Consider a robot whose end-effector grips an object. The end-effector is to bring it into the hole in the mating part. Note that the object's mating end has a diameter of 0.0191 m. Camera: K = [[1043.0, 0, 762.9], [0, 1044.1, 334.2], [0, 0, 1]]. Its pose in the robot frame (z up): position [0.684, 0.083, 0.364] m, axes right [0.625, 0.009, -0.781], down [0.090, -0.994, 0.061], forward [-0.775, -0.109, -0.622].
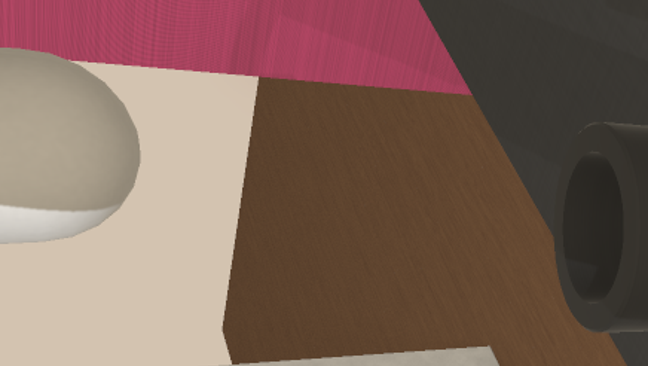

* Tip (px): (137, 146)
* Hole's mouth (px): (591, 228)
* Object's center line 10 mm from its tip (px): (22, 146)
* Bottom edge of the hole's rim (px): (589, 303)
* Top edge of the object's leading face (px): (135, 127)
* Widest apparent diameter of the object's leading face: 37 px
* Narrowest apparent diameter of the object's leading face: 4 px
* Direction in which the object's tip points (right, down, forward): [0.81, -0.11, 0.58]
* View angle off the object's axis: 84°
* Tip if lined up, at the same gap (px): (140, 215)
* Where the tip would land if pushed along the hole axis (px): (584, 172)
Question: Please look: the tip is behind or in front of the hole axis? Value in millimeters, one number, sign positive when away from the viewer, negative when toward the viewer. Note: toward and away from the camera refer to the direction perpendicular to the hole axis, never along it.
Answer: 2.7
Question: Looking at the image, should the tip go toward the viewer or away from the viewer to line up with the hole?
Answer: Toward
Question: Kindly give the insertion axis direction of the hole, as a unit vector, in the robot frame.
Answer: [0.11, -0.02, -0.99]
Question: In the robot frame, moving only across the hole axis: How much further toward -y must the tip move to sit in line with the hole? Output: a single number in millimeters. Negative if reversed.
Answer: 7.3
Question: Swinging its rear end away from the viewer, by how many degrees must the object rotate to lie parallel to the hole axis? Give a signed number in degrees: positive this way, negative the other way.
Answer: 4
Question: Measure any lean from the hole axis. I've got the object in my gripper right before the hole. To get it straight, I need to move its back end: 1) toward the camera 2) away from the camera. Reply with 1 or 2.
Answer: 2
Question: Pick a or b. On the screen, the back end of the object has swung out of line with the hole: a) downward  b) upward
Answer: a
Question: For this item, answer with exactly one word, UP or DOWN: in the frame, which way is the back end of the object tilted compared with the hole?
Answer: DOWN
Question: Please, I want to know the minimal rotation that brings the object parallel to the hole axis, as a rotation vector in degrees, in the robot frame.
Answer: [-4, -3, 0]
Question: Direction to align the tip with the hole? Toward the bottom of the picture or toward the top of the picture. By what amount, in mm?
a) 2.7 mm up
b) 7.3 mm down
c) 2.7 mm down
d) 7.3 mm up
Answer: b
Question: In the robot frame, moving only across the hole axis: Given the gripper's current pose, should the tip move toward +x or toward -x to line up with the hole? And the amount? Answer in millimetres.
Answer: 2.4 mm +x
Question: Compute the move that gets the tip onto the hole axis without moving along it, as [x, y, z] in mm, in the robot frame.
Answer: [2.4, -7.3, 0.4]
